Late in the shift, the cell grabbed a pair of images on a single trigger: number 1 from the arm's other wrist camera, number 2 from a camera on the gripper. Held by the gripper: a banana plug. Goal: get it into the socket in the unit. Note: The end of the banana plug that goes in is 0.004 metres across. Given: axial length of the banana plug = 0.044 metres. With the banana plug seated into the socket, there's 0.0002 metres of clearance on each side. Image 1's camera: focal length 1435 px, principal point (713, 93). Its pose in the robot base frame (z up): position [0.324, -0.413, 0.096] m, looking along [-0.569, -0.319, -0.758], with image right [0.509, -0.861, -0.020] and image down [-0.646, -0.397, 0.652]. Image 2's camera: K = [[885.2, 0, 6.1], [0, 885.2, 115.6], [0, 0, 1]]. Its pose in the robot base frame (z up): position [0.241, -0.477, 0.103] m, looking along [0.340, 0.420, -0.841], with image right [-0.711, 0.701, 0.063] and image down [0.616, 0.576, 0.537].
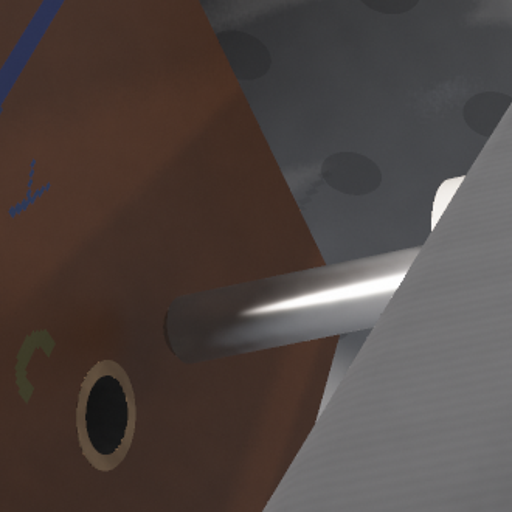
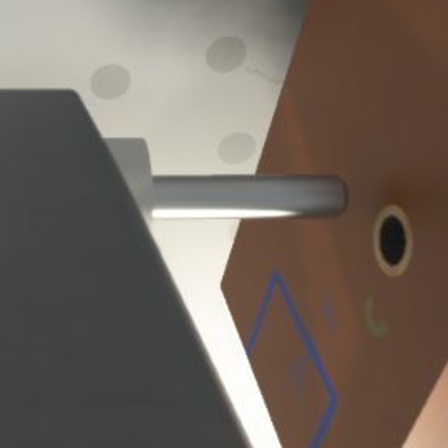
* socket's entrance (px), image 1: (106, 415)
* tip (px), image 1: (176, 331)
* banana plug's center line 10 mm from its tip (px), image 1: (336, 298)
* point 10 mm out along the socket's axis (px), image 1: (279, 400)
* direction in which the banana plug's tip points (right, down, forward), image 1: [-0.97, 0.21, 0.14]
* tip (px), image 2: (342, 196)
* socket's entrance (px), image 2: (392, 240)
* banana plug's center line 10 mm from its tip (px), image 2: (231, 196)
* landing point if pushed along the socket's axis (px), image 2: (365, 197)
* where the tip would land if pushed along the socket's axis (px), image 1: (141, 334)
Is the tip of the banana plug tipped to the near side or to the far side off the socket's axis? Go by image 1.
far side
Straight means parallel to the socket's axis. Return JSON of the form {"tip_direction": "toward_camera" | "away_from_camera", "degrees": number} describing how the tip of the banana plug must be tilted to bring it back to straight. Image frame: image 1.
{"tip_direction": "toward_camera", "degrees": 3}
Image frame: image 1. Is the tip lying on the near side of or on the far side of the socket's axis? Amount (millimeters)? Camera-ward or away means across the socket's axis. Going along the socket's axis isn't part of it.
3.9 mm to the far side
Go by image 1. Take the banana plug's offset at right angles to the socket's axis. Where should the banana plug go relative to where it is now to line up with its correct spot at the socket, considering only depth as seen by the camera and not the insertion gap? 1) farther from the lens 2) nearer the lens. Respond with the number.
2
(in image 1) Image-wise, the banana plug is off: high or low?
High
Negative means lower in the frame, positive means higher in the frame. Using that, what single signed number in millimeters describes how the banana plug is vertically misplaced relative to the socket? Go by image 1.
+4.3 mm
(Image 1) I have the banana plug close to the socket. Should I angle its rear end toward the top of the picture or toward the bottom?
Bottom
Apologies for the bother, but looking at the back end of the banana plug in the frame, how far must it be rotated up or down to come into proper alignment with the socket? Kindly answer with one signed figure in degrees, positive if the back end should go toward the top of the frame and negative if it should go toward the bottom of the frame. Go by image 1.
-6°
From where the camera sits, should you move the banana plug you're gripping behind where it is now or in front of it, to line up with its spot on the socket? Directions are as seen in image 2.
In front
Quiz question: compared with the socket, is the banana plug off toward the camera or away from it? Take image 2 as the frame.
Away from it
